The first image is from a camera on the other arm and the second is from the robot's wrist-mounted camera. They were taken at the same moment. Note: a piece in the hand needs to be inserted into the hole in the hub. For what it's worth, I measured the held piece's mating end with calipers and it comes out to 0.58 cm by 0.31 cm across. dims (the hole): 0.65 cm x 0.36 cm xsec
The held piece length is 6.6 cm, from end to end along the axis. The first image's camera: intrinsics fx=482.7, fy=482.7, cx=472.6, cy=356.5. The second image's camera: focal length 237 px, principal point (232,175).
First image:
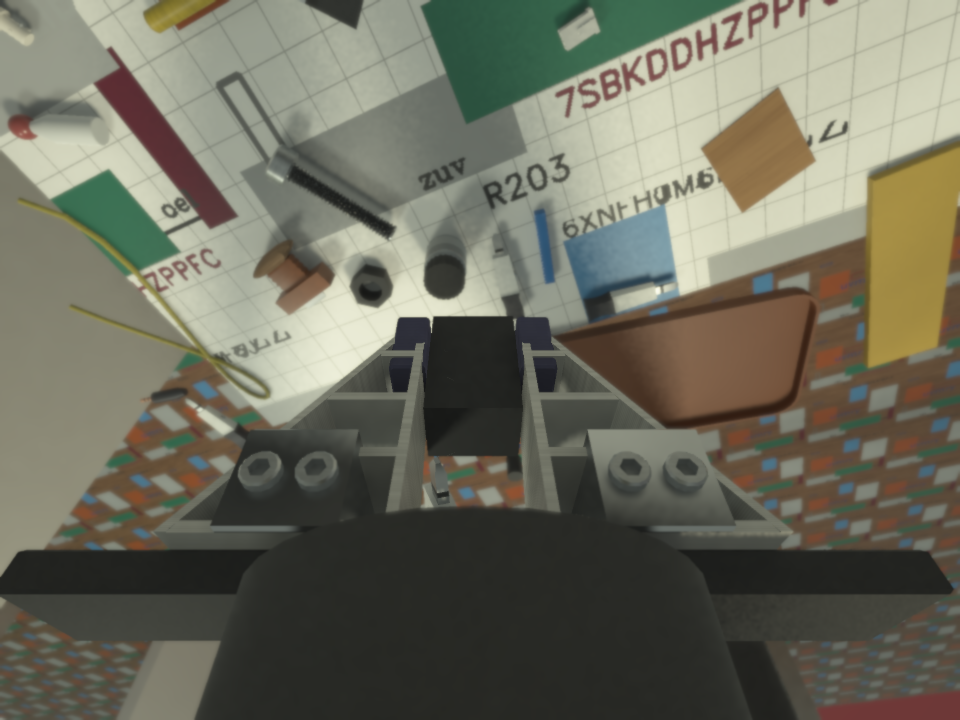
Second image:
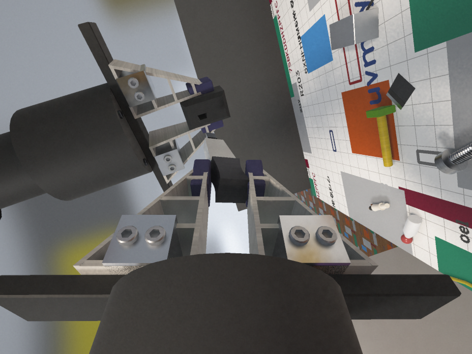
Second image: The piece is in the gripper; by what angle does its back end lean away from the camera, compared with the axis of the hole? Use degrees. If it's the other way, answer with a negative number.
-1

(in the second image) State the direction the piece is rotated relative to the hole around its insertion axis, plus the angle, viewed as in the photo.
clockwise, 26°

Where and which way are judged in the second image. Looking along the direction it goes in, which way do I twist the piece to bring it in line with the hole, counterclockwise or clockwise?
Twist it 26° counterclockwise.

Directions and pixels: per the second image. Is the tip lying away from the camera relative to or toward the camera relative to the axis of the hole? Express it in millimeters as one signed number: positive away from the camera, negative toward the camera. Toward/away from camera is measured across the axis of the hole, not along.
6.9

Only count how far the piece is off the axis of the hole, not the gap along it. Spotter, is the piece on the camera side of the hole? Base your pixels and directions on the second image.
No
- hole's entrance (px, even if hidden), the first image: (463,423)
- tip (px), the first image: (436,460)
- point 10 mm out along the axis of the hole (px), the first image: (463,450)
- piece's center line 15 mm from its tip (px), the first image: (440,494)
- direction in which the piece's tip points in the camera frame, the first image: [-0.02, -0.76, -0.65]
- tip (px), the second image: (209,133)
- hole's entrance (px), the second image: (202,116)
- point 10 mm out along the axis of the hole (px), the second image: (204,121)
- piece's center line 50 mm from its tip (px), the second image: (225,171)
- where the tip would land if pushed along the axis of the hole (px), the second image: (205,125)
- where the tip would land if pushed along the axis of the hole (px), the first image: (433,422)

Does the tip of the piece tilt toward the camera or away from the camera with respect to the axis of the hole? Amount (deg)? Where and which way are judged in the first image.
0°

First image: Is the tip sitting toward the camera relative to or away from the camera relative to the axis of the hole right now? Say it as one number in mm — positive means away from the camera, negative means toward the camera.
0.6
